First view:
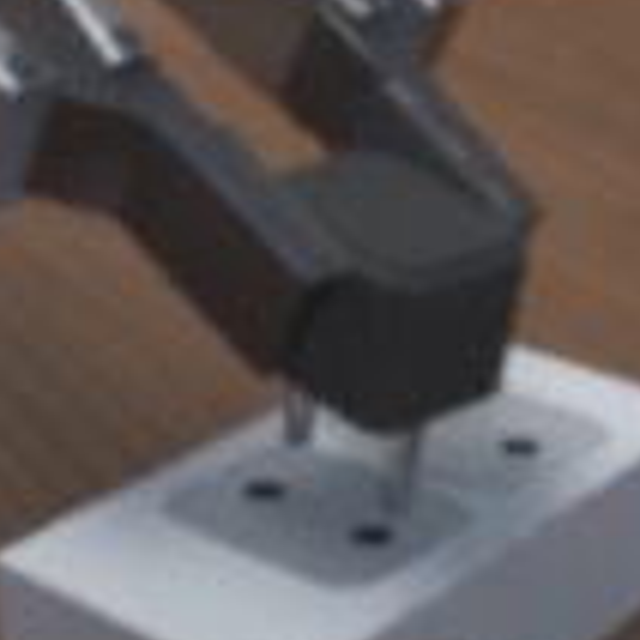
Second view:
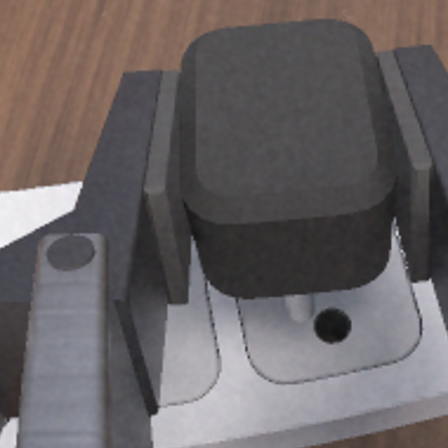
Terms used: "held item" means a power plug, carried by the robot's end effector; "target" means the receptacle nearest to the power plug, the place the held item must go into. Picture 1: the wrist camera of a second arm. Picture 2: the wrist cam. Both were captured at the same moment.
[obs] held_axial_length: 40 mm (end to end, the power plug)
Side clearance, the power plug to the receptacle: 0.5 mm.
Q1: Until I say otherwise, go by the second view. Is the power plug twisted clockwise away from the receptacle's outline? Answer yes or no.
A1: Yes
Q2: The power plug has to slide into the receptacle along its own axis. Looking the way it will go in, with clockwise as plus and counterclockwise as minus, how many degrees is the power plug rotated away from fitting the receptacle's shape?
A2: +7°
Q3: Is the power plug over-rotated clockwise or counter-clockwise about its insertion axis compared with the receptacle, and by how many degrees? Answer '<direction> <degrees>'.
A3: clockwise 7
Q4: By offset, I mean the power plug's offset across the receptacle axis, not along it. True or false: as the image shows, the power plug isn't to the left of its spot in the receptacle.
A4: False
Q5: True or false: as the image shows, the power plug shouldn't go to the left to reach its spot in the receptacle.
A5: True
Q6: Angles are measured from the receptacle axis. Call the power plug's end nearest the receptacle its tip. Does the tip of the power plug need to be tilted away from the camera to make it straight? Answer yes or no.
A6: yes
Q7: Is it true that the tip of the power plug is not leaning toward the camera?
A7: No
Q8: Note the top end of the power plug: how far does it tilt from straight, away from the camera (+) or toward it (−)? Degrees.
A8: 9°
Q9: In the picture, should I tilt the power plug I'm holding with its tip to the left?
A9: Yes
